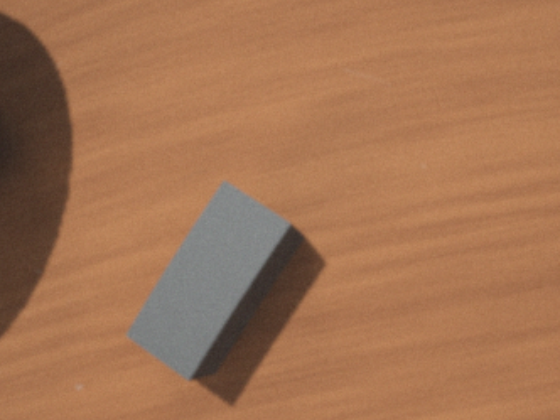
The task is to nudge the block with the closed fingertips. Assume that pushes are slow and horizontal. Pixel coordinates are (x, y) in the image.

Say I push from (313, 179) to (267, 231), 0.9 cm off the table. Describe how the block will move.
It slides along with almost no turn.
